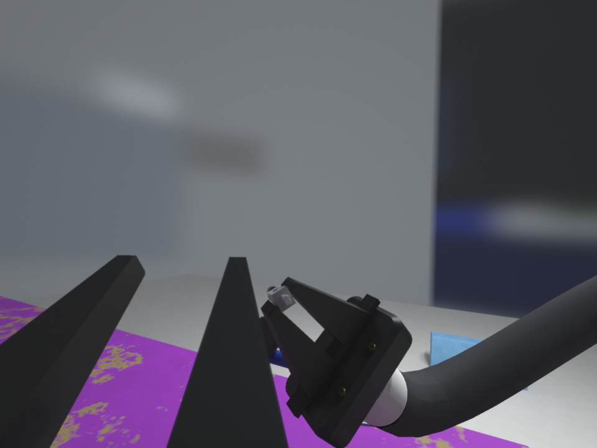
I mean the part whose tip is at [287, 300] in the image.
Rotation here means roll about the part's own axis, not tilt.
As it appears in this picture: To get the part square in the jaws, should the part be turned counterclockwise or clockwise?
Counterclockwise
